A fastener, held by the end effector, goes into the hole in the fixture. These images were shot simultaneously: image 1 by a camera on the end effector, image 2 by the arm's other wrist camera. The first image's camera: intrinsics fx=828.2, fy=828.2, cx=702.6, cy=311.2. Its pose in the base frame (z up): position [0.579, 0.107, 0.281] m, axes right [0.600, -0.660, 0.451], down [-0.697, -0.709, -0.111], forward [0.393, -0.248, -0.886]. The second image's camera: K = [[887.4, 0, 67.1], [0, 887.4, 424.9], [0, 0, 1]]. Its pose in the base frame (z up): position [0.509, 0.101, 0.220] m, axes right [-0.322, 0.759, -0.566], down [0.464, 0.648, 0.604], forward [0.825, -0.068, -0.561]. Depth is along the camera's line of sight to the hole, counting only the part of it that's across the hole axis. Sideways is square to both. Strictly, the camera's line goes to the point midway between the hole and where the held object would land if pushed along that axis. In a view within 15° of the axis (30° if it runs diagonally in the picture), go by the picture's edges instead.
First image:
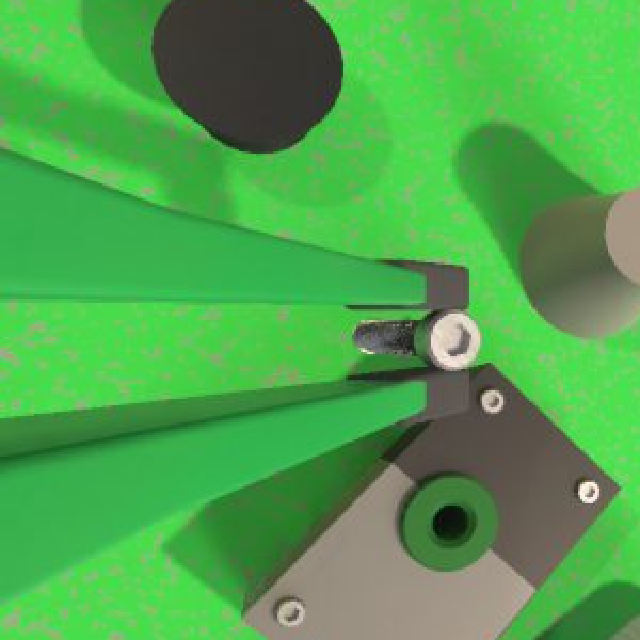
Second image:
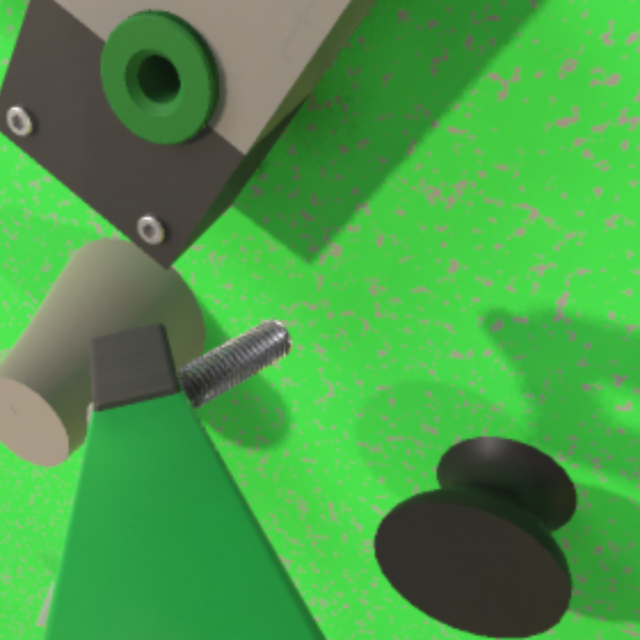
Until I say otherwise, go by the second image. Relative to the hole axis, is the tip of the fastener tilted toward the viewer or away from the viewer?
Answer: toward
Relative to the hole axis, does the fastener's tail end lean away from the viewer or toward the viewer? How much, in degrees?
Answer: 12° away
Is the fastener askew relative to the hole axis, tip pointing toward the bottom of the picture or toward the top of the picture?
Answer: down
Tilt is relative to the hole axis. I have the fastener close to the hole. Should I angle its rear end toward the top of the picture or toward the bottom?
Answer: Bottom
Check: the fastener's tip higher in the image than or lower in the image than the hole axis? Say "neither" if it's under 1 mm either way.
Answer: lower
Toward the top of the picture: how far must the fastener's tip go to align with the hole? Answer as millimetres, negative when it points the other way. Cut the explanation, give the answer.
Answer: 37
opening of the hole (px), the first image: (451, 523)
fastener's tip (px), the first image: (367, 335)
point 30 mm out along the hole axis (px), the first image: (486, 545)
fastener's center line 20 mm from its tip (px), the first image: (421, 338)
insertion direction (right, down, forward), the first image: [-0.45, 0.11, 0.89]
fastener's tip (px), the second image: (278, 337)
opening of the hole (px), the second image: (153, 83)
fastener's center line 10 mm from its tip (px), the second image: (226, 366)
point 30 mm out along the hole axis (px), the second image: (23, 182)
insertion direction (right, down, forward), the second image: [0.57, -0.60, 0.56]
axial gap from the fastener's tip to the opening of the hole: 8 mm
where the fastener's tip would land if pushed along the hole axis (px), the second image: (301, 307)
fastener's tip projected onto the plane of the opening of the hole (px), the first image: (363, 339)
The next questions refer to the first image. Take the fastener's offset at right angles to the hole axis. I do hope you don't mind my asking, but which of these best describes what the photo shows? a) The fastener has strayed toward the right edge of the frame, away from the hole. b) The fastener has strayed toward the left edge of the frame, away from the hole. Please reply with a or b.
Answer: b
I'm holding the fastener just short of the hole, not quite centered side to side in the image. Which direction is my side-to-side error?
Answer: Leftward.
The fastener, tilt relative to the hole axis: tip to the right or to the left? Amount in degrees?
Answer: 19° left
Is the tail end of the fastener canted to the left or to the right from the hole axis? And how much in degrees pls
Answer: 19° right
